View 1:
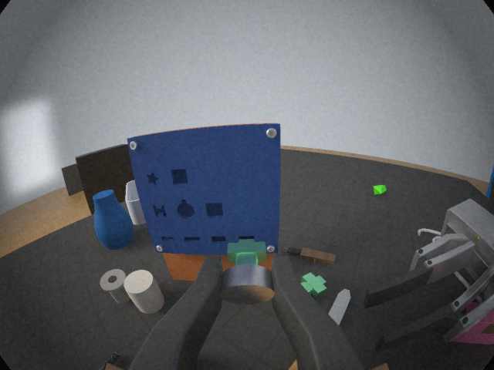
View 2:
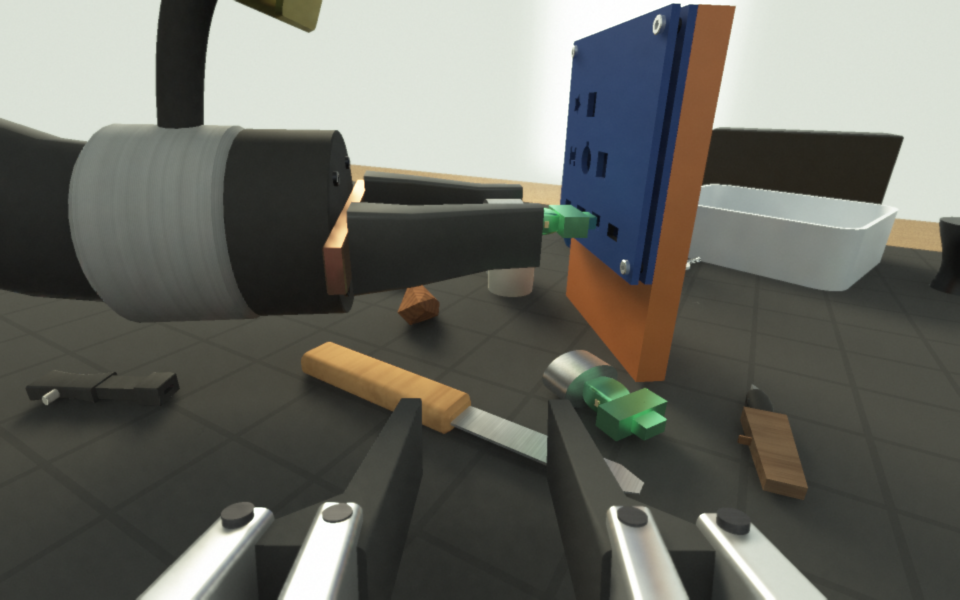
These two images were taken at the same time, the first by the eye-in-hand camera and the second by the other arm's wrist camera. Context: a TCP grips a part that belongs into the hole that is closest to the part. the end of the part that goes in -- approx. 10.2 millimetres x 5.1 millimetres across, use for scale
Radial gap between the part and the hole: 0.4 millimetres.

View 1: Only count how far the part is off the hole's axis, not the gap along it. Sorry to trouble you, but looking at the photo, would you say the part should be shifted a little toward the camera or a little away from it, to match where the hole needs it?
away

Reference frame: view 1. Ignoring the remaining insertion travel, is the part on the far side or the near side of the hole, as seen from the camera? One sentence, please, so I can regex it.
It is on the near side.
